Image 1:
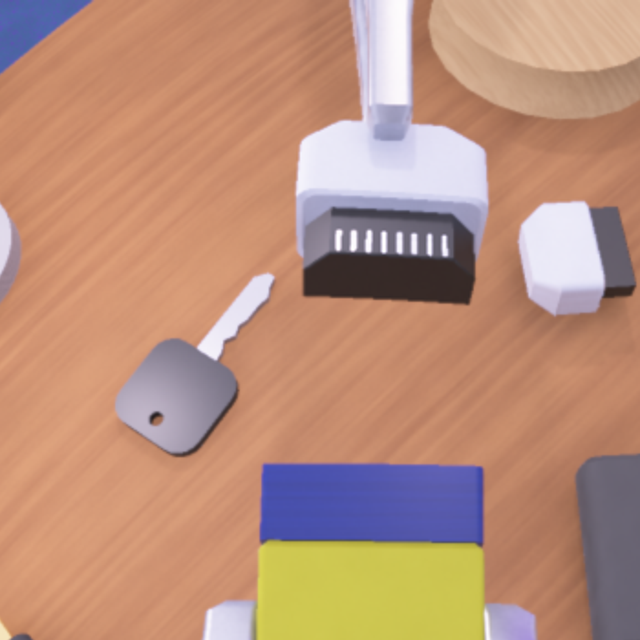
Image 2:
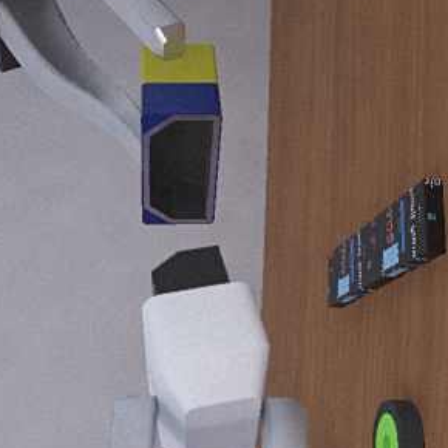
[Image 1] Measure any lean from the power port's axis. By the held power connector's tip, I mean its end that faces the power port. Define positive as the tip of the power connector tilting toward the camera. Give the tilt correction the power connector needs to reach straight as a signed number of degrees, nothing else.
-10
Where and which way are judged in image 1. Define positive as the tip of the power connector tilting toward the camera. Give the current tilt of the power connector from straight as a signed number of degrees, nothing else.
10
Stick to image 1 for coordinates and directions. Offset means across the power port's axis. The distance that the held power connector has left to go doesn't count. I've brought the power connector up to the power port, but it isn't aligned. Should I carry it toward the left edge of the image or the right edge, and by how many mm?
The left edge, 1.9 mm
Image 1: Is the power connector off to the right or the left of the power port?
It's off to the right.
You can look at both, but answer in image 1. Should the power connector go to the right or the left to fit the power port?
It should go to the left.
